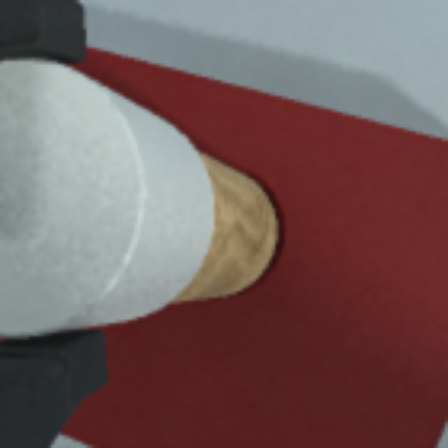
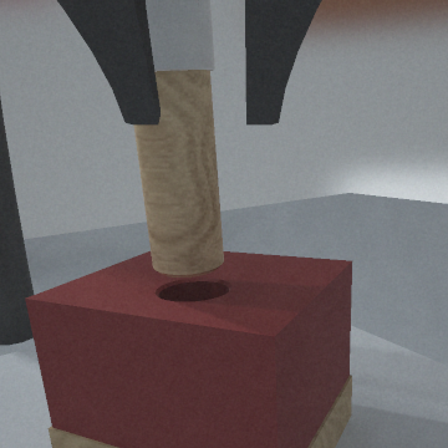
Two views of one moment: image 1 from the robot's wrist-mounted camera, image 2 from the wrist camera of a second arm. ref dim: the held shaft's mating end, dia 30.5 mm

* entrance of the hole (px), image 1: (215, 231)
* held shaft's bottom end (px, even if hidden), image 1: (212, 232)
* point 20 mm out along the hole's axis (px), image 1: (197, 234)
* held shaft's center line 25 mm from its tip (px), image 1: (186, 228)
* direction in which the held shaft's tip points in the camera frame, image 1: [0.40, -0.03, 0.92]
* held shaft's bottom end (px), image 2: (189, 266)
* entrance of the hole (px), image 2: (193, 288)
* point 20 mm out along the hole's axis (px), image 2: (190, 244)
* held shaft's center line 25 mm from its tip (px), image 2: (183, 209)
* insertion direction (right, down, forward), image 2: [0.04, 0.94, 0.33]
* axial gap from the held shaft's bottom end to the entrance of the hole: 10 mm
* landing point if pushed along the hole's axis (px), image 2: (191, 288)
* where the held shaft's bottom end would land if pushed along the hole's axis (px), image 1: (221, 231)
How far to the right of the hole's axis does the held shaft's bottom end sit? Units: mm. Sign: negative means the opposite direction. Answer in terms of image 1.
1
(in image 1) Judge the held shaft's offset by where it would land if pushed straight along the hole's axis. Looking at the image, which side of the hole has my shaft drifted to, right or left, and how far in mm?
Right, 1 mm
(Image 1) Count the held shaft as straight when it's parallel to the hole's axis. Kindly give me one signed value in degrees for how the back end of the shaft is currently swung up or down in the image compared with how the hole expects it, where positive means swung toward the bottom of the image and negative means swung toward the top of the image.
-4°
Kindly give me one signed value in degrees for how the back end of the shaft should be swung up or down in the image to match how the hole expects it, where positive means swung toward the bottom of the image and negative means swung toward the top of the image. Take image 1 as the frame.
+4°
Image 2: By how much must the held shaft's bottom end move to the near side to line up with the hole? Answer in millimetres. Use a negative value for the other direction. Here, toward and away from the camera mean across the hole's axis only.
0
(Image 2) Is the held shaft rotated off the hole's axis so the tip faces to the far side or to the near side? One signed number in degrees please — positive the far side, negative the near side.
4
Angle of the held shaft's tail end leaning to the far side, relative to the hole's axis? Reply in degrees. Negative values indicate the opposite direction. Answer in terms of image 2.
-4
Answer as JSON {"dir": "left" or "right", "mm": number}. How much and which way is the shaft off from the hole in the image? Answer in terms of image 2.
{"dir": "left", "mm": 1}
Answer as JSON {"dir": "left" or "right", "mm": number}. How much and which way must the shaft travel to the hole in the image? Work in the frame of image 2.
{"dir": "right", "mm": 1}
